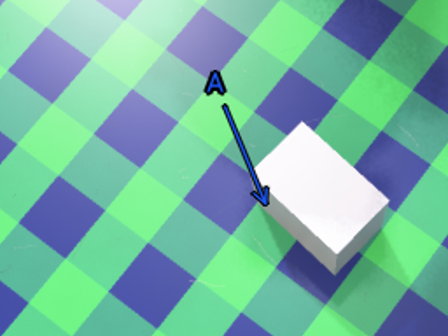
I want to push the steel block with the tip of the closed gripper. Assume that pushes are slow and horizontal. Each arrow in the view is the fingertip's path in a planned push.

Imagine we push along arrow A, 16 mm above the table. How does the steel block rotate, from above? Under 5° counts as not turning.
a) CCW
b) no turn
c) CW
a
